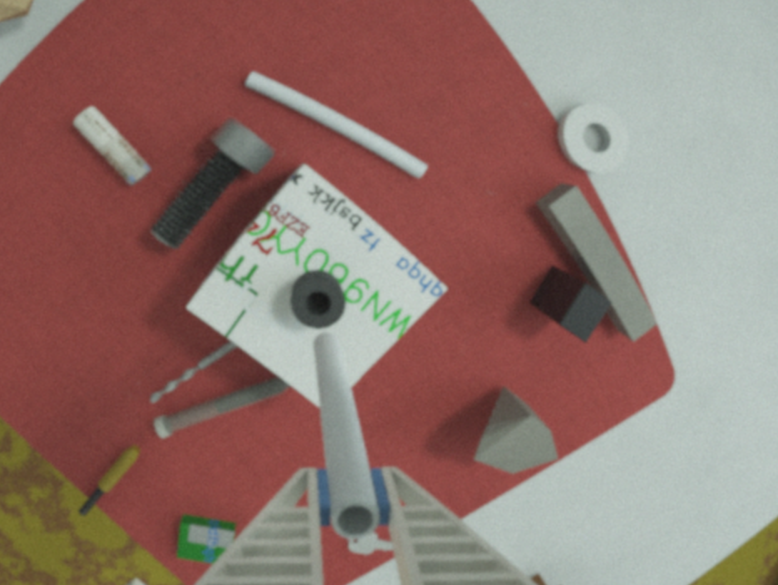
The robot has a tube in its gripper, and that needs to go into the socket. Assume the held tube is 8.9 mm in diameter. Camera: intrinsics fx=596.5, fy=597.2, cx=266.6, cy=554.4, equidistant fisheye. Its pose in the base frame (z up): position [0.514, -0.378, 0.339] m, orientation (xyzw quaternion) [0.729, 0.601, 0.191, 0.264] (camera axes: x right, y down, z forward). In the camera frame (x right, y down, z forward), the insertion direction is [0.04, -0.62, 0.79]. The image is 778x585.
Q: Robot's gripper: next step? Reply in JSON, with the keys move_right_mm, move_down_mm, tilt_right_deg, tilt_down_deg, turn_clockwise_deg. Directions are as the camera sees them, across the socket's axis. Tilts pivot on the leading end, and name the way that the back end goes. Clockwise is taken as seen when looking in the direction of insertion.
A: {"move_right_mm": -0.2, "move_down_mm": 0.7, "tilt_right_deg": 0, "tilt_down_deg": 0, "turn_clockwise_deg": 0}
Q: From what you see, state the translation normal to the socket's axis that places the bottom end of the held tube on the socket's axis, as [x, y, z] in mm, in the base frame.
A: [0.6, -0.3, 0.0]
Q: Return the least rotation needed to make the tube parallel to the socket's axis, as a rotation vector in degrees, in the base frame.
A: [0, 0, 0]
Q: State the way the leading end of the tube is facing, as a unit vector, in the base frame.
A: [0.00, -0.01, -1.00]
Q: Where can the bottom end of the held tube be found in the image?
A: [326, 344]
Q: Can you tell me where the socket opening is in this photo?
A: [318, 303]
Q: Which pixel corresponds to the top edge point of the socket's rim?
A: [318, 291]
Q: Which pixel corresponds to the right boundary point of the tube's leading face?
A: [339, 345]
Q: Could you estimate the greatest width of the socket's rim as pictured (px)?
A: 26
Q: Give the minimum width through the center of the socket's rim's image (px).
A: 24
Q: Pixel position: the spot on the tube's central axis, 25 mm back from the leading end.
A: [330, 370]
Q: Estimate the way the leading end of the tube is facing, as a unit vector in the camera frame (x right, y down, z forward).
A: [0.03, -0.61, 0.79]
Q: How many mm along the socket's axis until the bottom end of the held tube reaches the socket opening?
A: Unclear when looking along the axis: probably 52 to 79 mm. A look from the side would settle it.
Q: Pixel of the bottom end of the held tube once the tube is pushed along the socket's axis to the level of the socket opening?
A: [319, 301]
